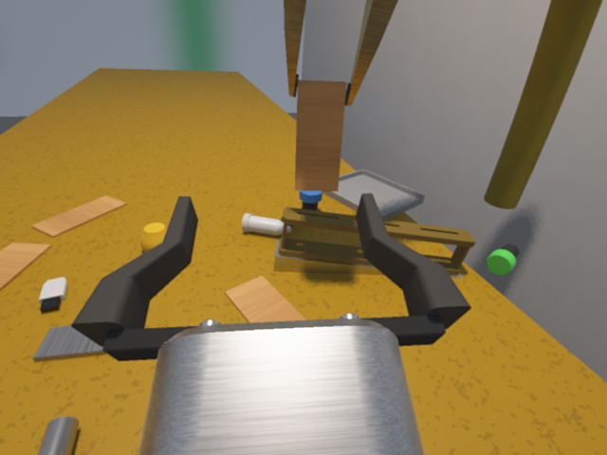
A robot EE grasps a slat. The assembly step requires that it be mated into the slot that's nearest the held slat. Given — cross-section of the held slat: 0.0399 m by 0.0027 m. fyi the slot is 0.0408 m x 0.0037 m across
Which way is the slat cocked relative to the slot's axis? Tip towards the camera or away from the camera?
towards
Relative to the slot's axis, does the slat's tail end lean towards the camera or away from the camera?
away
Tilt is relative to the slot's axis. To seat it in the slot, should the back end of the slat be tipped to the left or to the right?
right
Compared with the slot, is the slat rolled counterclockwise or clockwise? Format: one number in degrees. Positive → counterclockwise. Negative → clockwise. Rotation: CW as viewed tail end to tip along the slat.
0.0
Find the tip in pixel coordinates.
(316, 190)
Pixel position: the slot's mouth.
(318, 215)
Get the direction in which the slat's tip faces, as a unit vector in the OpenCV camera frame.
[-0.04, 0.93, 0.37]
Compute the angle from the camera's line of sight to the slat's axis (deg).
74.8°
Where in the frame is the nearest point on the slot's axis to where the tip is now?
(323, 191)
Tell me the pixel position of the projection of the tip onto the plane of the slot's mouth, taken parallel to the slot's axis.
(311, 214)
